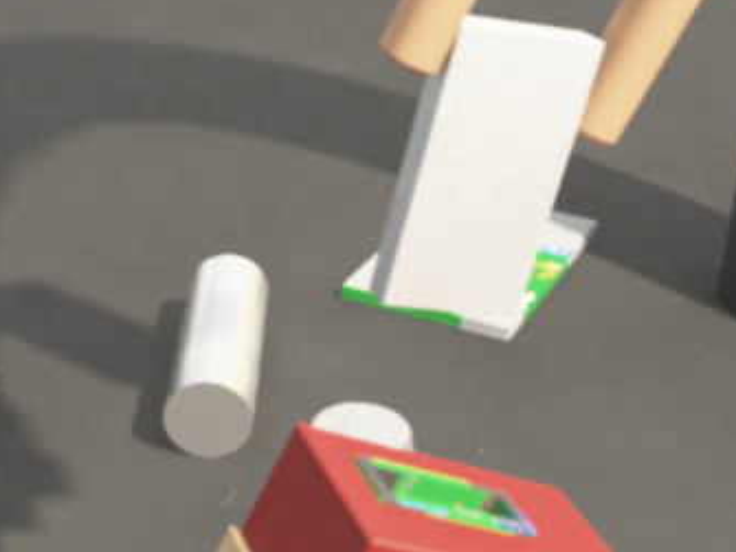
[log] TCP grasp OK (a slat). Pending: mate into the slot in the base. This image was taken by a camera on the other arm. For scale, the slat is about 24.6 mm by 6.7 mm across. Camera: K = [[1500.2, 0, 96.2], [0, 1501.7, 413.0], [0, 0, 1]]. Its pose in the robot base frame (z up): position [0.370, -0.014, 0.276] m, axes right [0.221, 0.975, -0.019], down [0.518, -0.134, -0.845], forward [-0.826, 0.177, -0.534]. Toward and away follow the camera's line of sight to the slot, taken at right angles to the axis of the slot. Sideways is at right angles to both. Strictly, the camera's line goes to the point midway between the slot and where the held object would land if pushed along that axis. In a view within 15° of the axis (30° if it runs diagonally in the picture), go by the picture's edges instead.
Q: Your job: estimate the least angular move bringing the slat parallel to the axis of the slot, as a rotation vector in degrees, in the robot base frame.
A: [-12, 3, -1]

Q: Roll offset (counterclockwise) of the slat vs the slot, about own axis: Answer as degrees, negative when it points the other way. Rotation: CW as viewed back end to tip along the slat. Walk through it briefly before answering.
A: Across its tip, its midline runs from [375, 297] to [507, 309]
Matched to the slot, that would run from [376, 298] to [506, 308]
So it's rolled about 1° clockwise
So: -1

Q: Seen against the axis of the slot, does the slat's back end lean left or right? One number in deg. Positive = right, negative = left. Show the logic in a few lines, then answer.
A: Tip at [442, 303]
30 mm back along its center line: [493, 131]
If it were straight, that would be at [530, 142]
The difference has a component of 37.6 px left
At about 6.33 px/mm, that's 37.6 / 6.33 = 5.9 mm
Its back end leans asin(5.9 / 30) = 11° that way, so its tip points right
So: -11

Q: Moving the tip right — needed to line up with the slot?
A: yes

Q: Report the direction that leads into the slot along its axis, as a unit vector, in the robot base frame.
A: [0.00, -0.41, -0.91]

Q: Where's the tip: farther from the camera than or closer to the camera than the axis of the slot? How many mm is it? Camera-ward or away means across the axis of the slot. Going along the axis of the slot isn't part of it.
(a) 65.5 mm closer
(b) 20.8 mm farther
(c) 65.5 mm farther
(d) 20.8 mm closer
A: b
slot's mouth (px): [446, 493]
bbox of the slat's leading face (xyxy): [368, 289, 515, 317]
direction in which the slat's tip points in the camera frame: [-0.17, 0.88, 0.43]
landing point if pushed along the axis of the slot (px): [383, 409]
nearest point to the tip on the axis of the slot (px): [512, 381]
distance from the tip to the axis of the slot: 26.1 mm
